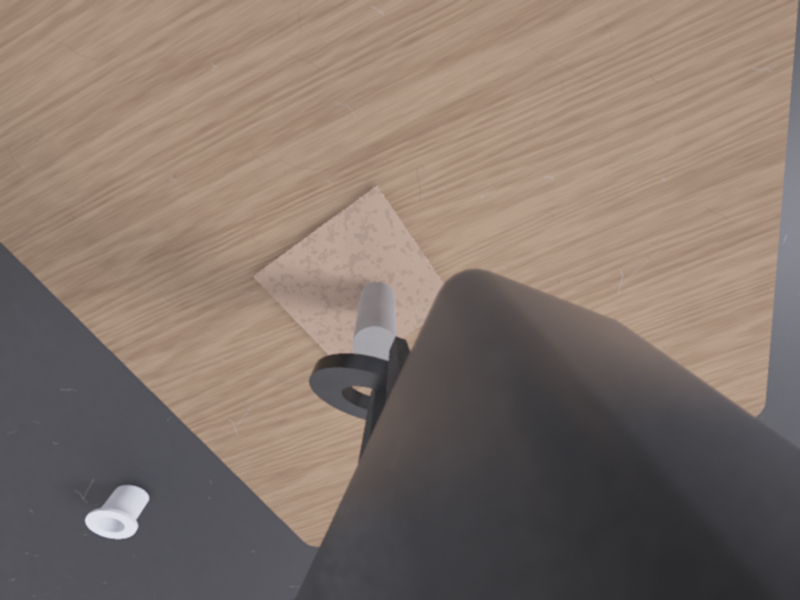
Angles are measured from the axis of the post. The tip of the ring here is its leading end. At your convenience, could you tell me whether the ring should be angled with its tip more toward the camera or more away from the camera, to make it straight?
Away

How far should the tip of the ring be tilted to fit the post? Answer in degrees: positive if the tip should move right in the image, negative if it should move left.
-12°
